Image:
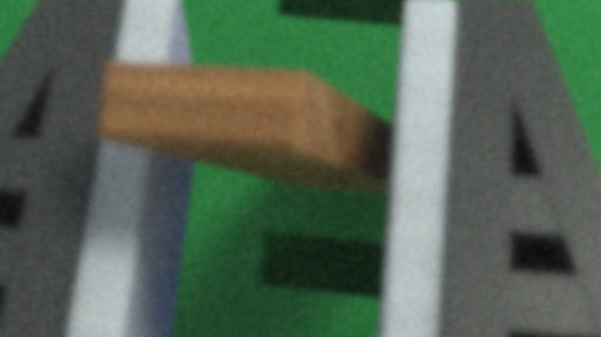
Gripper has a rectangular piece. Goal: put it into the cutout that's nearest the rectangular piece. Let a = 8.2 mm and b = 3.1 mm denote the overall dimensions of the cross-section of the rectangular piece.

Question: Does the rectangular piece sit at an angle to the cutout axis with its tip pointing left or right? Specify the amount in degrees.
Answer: Right, 6 degrees
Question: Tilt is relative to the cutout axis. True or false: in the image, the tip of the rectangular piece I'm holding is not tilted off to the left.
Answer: True
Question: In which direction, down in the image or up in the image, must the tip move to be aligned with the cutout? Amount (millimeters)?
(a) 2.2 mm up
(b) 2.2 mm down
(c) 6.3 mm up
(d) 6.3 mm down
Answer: d
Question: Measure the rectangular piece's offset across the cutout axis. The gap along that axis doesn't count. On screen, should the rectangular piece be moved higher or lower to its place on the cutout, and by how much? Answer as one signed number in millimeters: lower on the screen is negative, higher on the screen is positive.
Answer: -6.3 mm
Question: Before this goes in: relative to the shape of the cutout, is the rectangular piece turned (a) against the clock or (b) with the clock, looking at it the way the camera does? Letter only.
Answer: a
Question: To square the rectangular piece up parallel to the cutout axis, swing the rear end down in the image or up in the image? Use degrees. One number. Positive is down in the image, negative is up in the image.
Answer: 0
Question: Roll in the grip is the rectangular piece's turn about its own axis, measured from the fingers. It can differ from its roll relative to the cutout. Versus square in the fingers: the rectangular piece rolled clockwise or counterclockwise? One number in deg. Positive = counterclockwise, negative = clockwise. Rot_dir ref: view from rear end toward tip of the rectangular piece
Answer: 0
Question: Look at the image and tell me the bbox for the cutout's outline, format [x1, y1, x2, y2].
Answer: [257, 230, 395, 300]
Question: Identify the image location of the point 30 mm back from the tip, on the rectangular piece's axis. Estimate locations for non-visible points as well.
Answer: [247, 123]
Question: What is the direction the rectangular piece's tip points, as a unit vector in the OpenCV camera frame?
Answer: [0.26, 0.10, 0.96]
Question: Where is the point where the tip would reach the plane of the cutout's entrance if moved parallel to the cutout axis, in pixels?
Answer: [364, 168]
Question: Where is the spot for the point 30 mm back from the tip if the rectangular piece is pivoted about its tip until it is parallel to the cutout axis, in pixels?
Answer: [322, 123]
